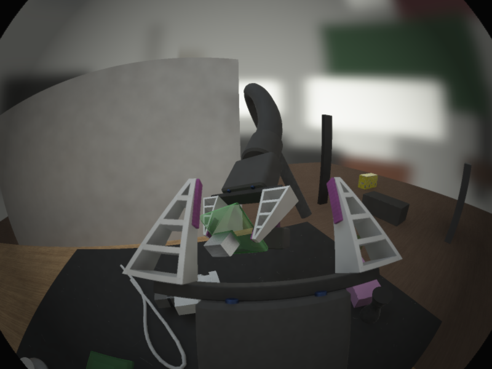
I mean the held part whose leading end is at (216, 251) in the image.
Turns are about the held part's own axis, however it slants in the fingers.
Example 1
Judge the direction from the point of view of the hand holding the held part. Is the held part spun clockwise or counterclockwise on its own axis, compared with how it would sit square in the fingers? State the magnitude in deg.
11° clockwise
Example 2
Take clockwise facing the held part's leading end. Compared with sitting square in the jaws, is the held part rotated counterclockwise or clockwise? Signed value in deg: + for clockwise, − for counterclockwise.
-11
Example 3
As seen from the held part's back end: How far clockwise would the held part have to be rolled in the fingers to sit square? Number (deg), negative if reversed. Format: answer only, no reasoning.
-11
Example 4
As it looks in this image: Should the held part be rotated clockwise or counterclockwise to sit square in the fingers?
clockwise
